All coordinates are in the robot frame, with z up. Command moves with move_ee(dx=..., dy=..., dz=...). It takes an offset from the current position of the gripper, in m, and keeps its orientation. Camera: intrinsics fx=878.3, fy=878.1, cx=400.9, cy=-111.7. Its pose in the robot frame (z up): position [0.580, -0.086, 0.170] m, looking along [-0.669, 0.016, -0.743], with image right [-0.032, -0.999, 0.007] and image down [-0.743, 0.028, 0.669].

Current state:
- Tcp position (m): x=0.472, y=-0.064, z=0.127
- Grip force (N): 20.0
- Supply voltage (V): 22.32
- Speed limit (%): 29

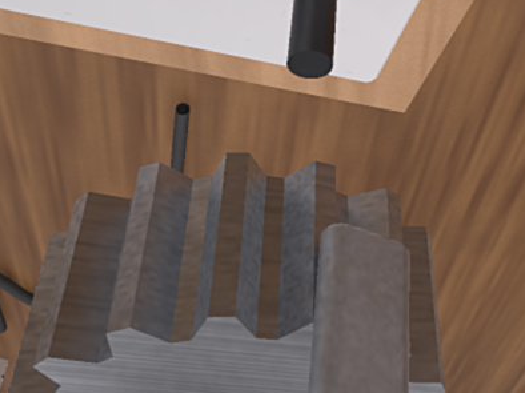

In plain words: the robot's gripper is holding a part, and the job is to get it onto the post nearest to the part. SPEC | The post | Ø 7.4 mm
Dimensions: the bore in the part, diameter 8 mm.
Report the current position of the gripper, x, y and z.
x=0.472, y=-0.064, z=0.127
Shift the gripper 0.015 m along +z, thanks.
move_ee(dx=0.000, dy=0.000, dz=0.015)
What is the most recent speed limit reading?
29%
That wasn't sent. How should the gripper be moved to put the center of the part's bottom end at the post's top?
move_ee(dx=-0.004, dy=-0.005, dz=-0.034)
